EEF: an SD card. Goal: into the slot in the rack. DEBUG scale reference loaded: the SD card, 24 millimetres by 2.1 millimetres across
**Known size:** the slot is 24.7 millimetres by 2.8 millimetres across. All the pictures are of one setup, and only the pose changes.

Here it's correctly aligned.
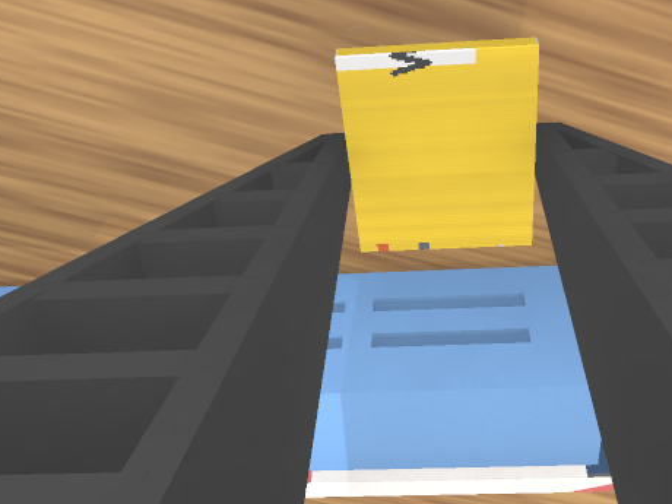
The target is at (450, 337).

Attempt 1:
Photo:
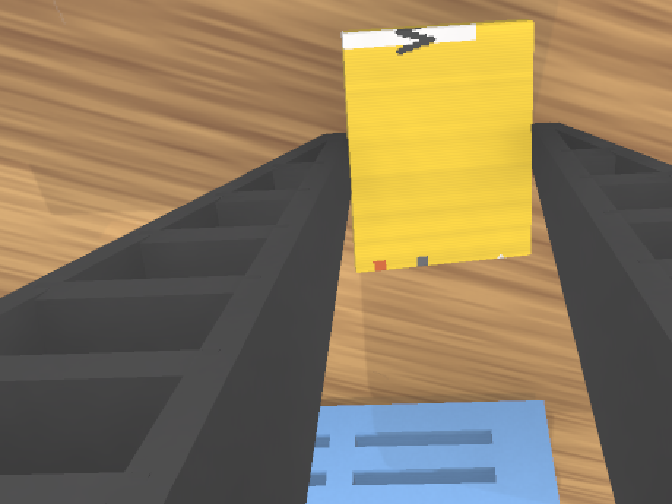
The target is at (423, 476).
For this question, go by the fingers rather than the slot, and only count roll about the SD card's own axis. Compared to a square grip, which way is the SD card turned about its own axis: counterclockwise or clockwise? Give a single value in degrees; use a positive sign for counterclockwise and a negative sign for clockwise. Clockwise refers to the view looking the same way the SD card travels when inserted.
12
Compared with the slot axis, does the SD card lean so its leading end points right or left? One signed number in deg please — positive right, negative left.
-2
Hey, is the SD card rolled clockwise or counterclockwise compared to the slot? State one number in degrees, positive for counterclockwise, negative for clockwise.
11
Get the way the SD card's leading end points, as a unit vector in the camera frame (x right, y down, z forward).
[0.04, 0.96, 0.29]

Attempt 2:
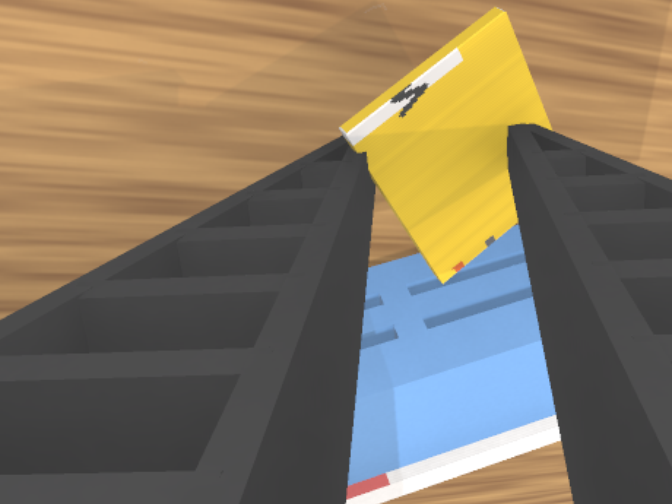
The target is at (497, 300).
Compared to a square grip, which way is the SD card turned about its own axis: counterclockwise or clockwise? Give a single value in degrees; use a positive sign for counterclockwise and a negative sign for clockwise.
33
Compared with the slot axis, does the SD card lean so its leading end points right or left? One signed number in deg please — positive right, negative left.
18
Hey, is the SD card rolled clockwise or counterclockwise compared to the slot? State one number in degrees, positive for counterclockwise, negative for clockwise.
12
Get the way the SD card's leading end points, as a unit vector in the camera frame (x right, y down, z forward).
[0.39, 0.64, 0.66]

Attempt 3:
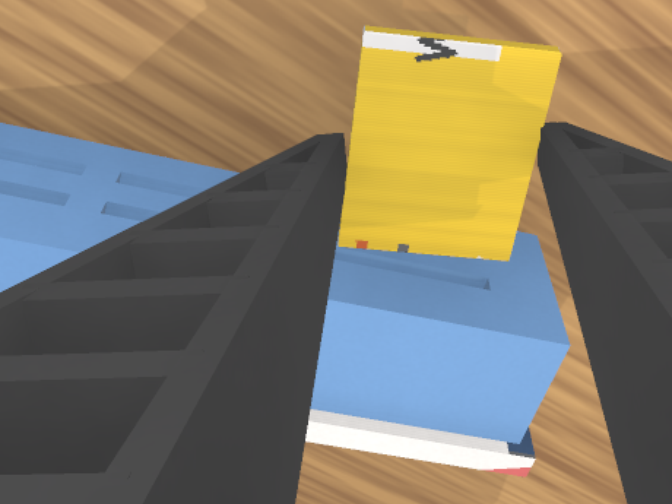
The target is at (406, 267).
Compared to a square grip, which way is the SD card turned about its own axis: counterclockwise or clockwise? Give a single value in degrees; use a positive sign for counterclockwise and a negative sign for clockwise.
3
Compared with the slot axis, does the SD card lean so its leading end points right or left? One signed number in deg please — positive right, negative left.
8
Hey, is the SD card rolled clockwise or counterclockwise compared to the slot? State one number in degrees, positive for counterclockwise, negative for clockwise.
0
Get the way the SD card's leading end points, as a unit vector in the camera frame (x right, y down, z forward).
[-0.12, 0.86, 0.50]

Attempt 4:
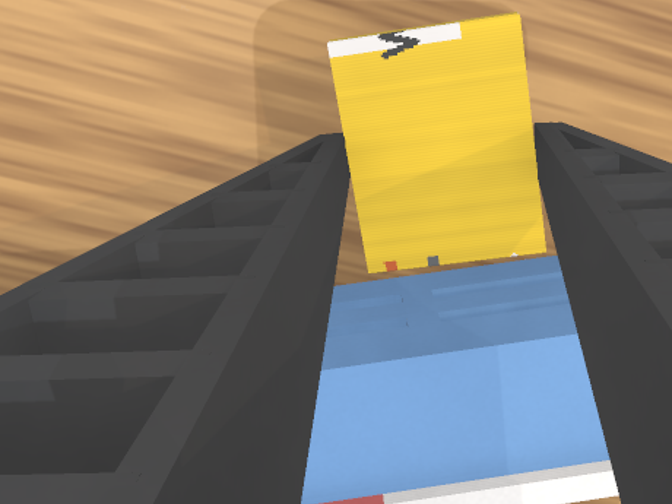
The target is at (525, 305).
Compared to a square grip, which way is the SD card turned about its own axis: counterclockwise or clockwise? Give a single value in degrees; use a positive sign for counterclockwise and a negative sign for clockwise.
0
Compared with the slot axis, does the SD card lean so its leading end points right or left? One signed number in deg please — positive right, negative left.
2
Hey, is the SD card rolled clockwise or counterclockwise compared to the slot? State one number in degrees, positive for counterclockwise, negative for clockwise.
-8
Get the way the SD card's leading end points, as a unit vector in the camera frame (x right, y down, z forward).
[0.16, 0.95, 0.28]

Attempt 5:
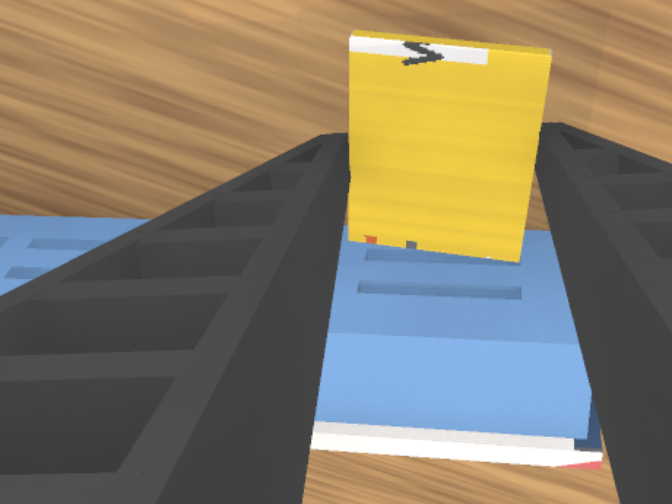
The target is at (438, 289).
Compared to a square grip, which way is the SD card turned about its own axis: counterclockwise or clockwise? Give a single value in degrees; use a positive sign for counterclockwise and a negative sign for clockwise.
-7
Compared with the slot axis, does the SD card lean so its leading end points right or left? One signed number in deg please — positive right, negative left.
-6
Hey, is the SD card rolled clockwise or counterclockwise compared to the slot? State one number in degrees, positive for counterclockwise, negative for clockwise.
-1
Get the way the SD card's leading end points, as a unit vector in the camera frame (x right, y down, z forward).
[-0.03, 0.83, 0.56]

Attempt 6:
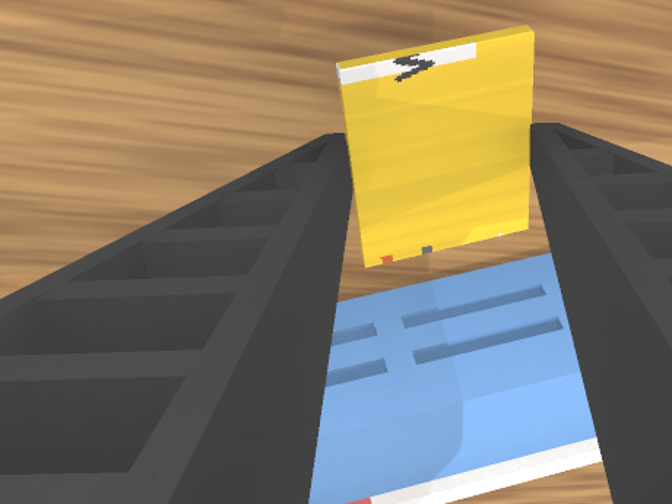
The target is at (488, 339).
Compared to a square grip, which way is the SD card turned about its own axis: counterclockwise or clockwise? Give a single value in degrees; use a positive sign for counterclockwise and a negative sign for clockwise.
16
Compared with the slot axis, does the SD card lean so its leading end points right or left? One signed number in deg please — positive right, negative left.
0
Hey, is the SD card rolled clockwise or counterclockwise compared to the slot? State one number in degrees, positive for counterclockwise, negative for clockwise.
1
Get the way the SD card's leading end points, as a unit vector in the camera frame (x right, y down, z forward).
[0.08, 0.80, 0.59]

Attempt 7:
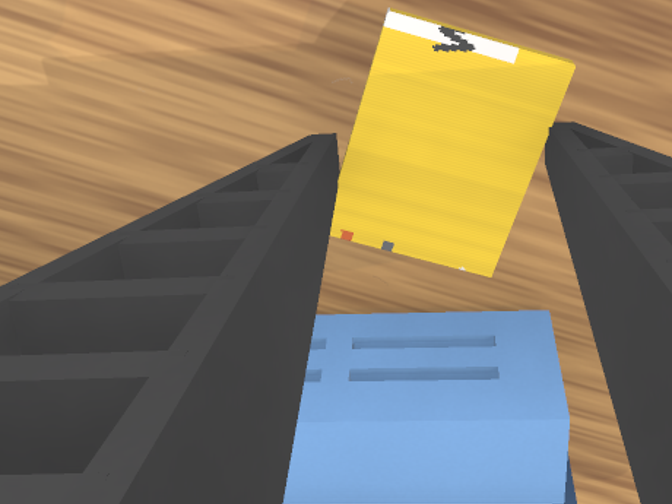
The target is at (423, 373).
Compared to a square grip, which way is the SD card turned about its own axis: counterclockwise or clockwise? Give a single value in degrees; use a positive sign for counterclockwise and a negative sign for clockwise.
1
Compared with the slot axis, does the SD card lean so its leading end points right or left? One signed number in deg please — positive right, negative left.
-20
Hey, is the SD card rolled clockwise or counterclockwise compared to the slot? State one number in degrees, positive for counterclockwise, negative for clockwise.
1
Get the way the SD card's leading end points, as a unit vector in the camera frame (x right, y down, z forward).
[-0.28, 0.88, 0.39]
